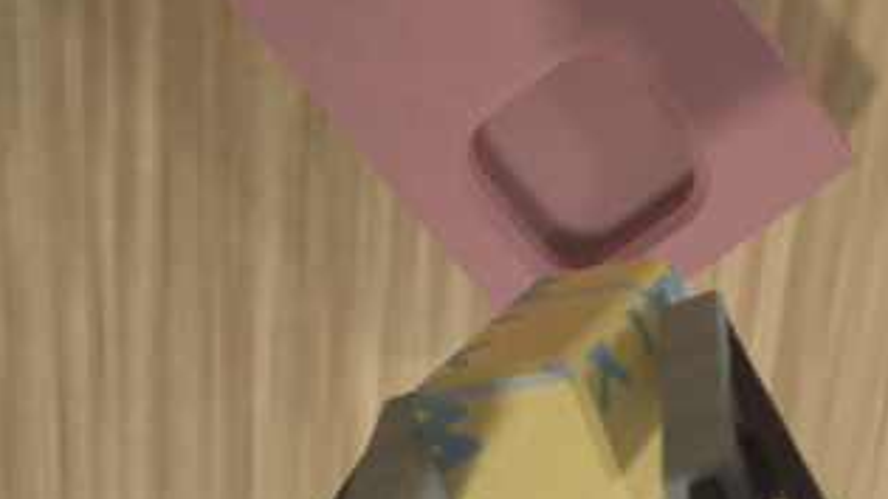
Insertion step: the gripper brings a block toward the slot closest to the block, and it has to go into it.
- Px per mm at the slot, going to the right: 7.6
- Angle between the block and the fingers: 22°
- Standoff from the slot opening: 34.7 mm

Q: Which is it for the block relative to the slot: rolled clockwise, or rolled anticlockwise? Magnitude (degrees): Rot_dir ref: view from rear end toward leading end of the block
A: Clockwise, 17°

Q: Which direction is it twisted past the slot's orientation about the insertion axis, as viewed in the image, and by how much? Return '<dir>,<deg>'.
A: clockwise,17
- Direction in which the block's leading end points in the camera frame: [0.37, -0.32, 0.87]

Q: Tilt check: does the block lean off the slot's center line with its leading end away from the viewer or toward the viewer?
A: Toward

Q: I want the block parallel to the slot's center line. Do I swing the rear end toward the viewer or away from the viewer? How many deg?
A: Toward, 5°
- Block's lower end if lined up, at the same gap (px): (561, 272)

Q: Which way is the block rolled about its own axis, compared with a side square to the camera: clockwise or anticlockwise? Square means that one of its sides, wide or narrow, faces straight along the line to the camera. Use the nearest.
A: Clockwise
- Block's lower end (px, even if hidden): (626, 344)
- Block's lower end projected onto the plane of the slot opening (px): (634, 231)

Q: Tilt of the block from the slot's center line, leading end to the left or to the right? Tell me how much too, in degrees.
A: Right, 21°

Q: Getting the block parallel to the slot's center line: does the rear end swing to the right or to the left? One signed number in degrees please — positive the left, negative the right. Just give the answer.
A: -21
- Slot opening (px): (581, 169)
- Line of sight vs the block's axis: 36°

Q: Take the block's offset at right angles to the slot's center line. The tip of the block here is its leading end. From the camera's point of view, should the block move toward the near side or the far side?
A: Toward the near side.
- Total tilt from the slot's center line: 21°
